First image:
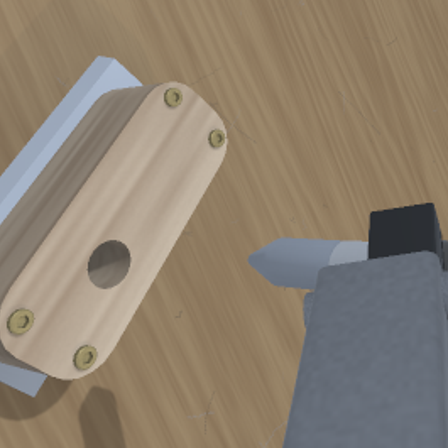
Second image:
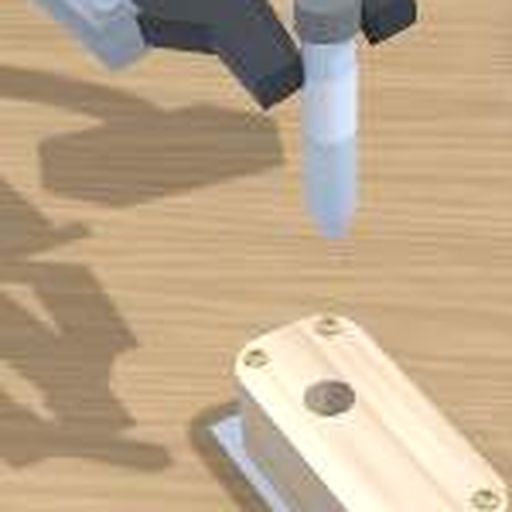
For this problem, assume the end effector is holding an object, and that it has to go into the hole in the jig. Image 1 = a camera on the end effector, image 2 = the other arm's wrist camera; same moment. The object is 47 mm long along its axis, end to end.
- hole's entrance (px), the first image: x=109, y=264
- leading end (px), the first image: x=252, y=259
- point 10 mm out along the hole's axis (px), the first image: x=137, y=267
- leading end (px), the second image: x=333, y=238
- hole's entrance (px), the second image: x=328, y=398
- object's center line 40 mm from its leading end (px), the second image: x=327, y=34
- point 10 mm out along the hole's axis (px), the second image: x=327, y=360
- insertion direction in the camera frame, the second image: [0.11, 0.62, 0.78]
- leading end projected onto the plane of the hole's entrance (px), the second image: x=337, y=410
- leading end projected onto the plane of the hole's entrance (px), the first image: x=120, y=249

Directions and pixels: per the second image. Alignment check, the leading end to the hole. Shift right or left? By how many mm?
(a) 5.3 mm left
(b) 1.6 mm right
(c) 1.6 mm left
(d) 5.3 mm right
c

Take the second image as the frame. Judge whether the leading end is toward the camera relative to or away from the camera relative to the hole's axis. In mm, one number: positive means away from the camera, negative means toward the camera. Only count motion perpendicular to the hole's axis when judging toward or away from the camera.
-3.5
